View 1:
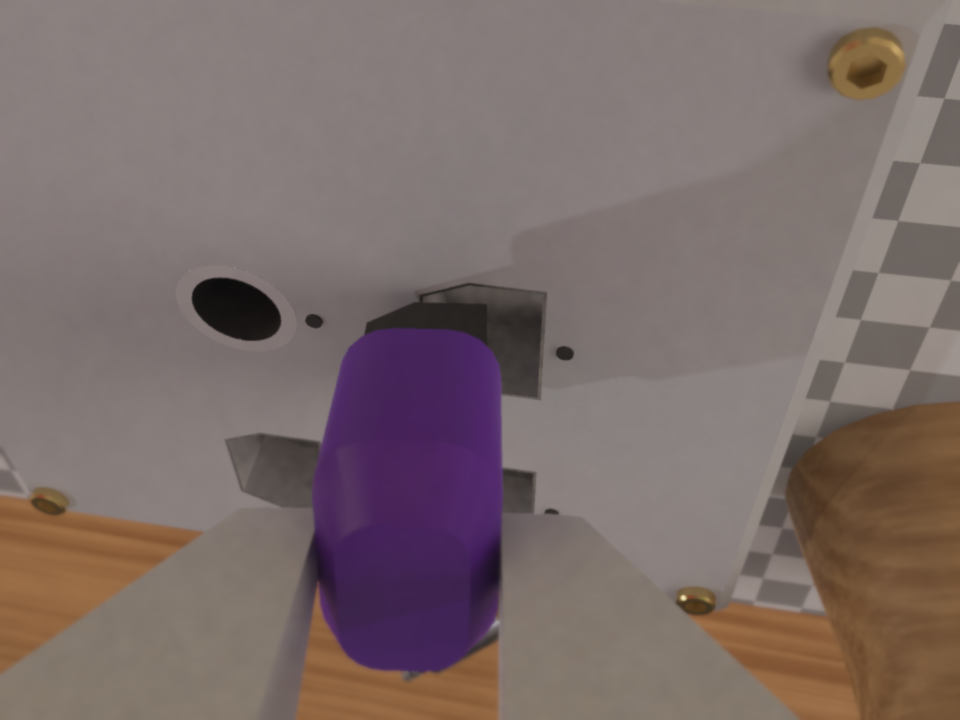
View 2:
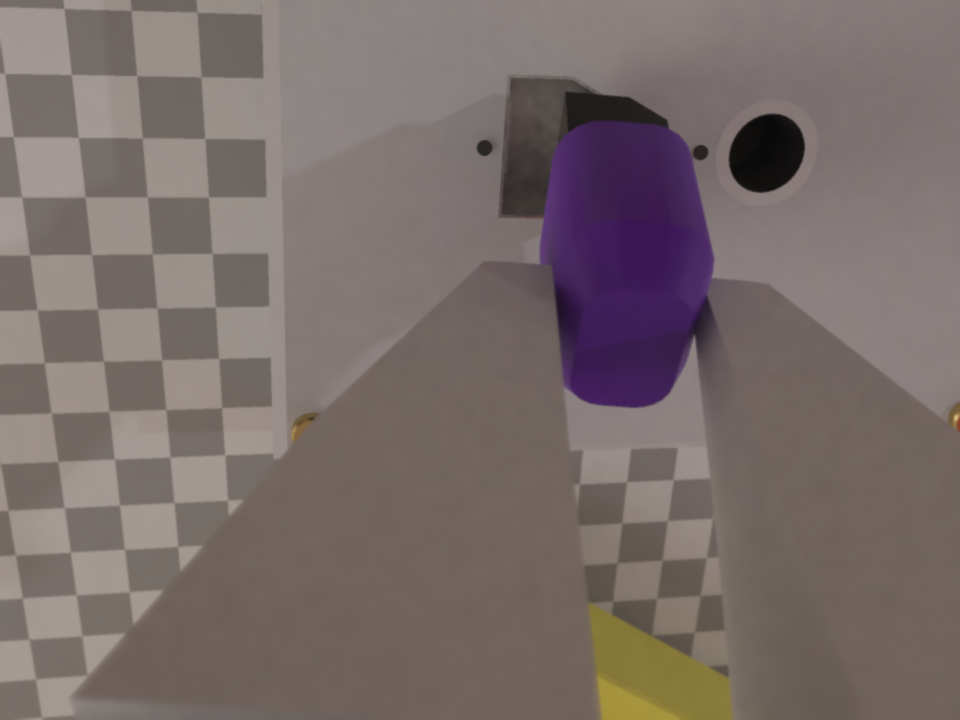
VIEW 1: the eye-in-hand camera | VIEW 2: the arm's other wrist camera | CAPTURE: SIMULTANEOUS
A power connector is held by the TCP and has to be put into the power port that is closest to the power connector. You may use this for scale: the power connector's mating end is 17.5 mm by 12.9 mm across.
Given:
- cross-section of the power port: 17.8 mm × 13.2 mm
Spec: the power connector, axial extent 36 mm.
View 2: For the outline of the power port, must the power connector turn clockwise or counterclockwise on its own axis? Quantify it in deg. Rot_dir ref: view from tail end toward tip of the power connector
0.0 degrees
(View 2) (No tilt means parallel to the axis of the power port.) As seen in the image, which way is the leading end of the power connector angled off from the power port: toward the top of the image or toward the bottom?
top
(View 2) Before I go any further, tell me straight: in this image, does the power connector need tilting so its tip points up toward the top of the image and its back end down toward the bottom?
No
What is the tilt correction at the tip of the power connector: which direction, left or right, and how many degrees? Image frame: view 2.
Left, 10.2°
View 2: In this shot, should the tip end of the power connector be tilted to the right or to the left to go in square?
It should be tilted to the left.
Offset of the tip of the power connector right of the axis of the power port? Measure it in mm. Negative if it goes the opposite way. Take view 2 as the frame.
+5.4
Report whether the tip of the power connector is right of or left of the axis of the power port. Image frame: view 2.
Right
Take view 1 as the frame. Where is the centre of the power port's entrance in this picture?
(482, 341)
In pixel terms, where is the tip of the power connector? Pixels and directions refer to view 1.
(426, 371)
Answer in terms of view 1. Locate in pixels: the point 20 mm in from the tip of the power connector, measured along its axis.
(415, 480)
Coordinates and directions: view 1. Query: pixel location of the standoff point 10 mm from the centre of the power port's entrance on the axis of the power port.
(466, 410)
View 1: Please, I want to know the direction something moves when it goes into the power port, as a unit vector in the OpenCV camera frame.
[0.17, -0.75, 0.64]
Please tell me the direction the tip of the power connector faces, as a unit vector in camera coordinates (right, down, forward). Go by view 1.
[0.01, -0.51, 0.86]
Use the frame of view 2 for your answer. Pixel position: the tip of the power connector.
(606, 157)
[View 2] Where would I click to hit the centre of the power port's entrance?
(555, 149)
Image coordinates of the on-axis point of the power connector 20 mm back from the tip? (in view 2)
(617, 254)
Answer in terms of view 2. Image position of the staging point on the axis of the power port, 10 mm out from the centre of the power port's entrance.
(574, 168)
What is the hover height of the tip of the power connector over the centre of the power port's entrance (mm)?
5.1
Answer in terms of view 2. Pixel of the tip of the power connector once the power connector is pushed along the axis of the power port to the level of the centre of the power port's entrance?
(596, 148)
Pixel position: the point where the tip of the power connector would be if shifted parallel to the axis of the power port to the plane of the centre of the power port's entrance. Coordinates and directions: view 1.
(436, 337)
